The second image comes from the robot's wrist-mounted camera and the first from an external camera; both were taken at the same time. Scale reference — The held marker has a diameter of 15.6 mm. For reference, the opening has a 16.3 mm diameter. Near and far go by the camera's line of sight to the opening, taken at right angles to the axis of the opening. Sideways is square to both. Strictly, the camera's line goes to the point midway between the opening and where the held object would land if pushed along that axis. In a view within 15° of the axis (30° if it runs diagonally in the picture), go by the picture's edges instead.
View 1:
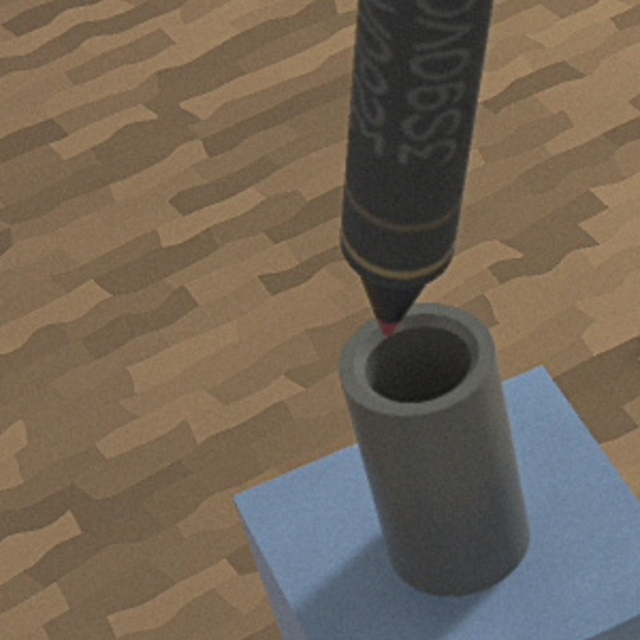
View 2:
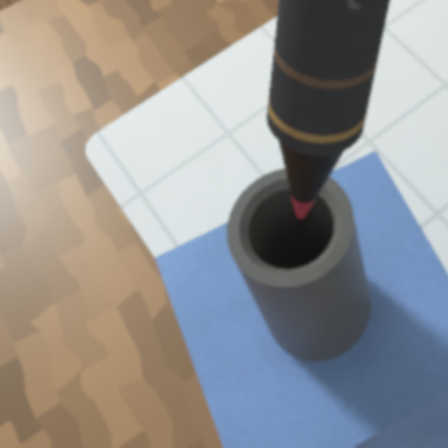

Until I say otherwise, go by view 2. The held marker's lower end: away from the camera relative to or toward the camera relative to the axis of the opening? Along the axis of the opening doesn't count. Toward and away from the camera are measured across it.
toward
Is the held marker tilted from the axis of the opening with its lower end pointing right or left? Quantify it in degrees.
17° left
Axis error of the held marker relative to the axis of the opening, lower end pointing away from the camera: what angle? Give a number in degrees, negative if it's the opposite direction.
-9
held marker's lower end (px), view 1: (387, 331)
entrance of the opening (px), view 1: (416, 357)
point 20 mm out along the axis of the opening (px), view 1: (393, 261)
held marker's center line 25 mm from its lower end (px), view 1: (398, 235)
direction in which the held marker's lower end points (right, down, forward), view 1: [-0.21, 0.47, 0.86]
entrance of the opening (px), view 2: (290, 224)
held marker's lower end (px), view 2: (300, 214)
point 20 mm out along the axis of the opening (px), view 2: (272, 172)
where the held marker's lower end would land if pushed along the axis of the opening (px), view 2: (307, 236)
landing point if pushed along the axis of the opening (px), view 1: (397, 375)
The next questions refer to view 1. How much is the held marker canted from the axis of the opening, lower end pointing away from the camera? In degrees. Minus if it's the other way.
+16
